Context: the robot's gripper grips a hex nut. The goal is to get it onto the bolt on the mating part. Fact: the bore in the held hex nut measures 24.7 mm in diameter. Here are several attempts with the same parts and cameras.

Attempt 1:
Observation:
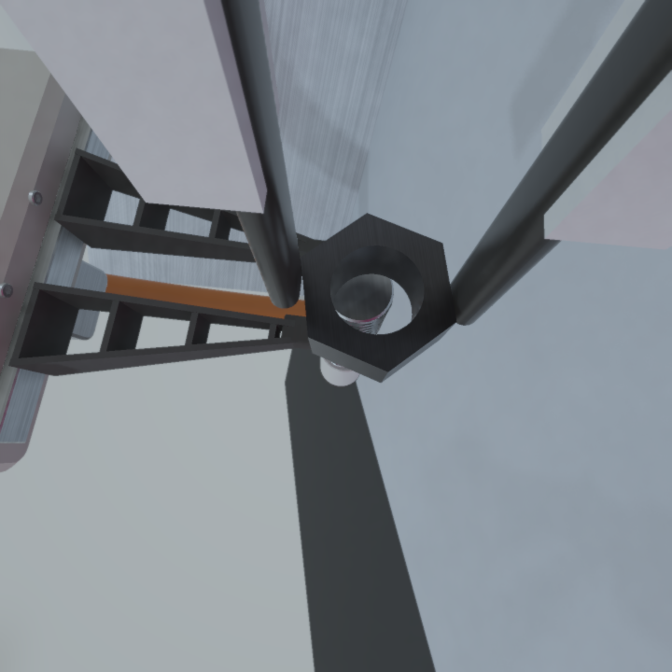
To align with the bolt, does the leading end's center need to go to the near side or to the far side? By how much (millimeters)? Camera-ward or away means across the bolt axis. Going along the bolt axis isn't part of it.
far side, 9.4 mm
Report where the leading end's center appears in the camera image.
[371, 311]

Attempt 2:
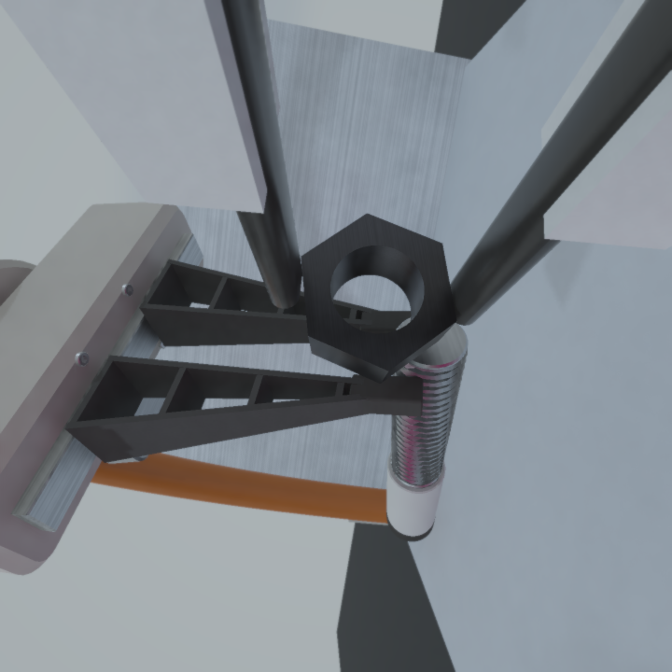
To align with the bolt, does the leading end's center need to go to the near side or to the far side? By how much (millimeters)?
near side, 0.5 mm
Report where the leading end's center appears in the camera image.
[370, 312]

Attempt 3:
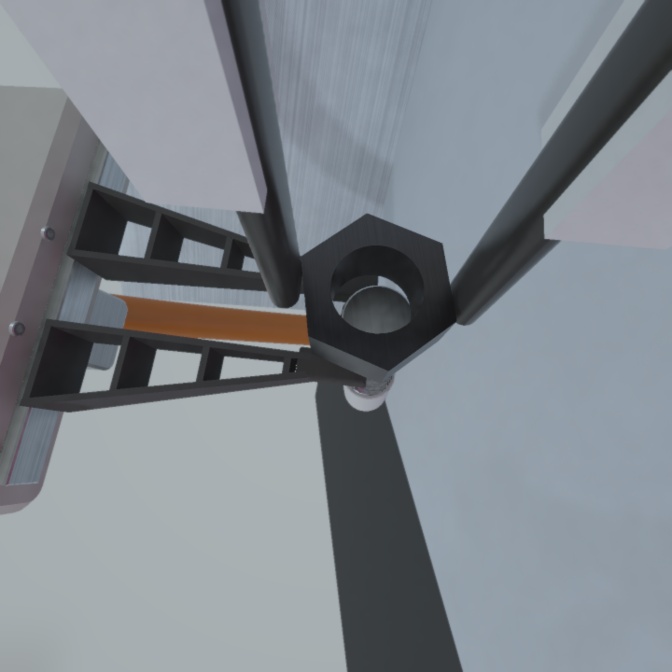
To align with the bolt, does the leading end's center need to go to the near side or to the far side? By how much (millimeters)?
near side, 1.1 mm
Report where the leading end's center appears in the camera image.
[370, 312]
